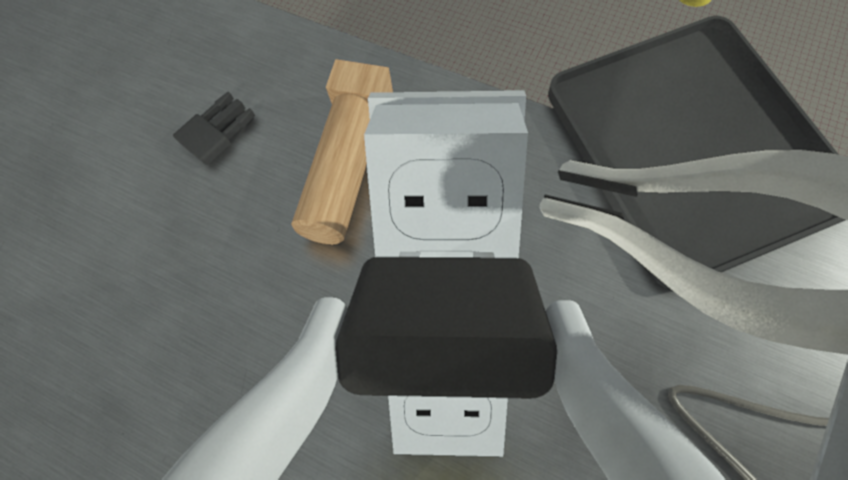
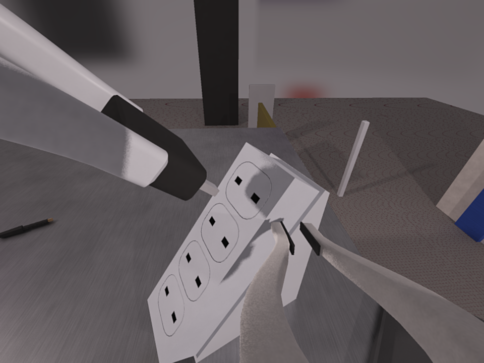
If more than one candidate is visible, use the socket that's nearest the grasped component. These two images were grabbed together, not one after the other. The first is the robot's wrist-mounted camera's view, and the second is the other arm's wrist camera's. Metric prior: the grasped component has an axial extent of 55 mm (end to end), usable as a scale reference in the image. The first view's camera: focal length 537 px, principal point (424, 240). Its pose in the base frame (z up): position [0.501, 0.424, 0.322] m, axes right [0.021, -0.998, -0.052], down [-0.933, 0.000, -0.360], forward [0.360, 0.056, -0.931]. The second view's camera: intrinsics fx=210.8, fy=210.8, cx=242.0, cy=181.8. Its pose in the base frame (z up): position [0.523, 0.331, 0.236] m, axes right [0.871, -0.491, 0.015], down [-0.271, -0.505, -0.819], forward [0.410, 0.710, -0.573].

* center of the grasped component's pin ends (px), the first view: (446, 257)
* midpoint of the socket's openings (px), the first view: (445, 201)
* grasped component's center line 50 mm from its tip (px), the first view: (445, 352)
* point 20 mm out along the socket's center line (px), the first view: (444, 231)
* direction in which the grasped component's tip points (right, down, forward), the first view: [0.05, -0.39, 0.92]
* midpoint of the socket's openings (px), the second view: (246, 188)
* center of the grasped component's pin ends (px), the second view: (207, 180)
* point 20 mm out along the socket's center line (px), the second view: (223, 180)
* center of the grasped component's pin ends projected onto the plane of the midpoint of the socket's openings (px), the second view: (244, 193)
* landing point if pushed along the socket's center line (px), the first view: (447, 209)

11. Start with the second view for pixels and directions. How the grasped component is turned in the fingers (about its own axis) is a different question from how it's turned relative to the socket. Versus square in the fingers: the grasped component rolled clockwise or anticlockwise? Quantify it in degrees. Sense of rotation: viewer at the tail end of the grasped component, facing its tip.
0.0 deg

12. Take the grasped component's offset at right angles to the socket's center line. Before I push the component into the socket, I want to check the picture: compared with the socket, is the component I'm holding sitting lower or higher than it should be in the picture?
lower

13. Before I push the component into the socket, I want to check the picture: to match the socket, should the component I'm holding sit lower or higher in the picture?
higher

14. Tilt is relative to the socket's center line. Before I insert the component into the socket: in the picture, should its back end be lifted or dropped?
Dropped

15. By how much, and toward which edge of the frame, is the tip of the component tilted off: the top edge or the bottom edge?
8.6° toward the bottom edge

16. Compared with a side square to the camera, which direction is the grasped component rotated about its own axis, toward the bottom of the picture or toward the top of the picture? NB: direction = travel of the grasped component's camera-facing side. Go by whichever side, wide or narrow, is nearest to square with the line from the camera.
down

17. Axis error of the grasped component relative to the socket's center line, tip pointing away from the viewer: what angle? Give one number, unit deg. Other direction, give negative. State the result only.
3.5

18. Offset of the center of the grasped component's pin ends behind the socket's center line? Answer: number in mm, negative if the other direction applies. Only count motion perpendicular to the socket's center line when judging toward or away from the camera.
0.4
